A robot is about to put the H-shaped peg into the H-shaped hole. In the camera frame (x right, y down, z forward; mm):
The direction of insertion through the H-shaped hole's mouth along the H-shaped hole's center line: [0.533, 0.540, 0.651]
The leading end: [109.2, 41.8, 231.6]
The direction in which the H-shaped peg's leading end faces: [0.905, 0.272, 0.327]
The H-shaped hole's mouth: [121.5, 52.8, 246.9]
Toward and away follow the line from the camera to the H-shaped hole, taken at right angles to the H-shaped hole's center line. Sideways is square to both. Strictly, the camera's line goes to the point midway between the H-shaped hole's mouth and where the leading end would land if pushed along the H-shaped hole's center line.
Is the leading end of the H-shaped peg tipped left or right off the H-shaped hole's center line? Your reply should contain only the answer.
Right
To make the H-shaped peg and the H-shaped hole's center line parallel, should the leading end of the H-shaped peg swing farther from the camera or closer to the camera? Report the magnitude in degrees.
Farther, 5°
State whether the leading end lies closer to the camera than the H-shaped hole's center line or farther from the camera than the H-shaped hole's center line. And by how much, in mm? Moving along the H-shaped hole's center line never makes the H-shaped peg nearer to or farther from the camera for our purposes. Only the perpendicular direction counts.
Closer, 1.2 mm
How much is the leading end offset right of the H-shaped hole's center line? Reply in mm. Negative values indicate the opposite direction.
-0.6
